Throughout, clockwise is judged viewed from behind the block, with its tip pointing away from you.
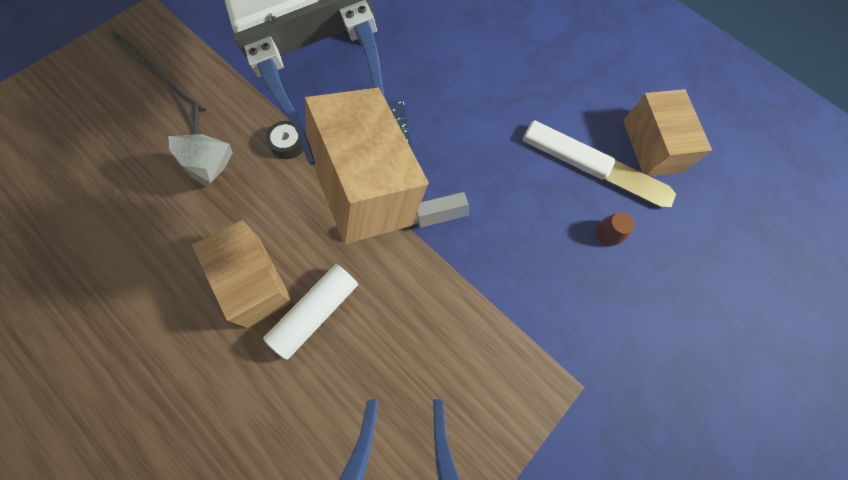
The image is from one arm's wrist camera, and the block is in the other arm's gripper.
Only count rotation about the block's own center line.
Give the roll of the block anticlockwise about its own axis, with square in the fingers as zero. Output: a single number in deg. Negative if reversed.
21
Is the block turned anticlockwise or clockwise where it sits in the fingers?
Anticlockwise
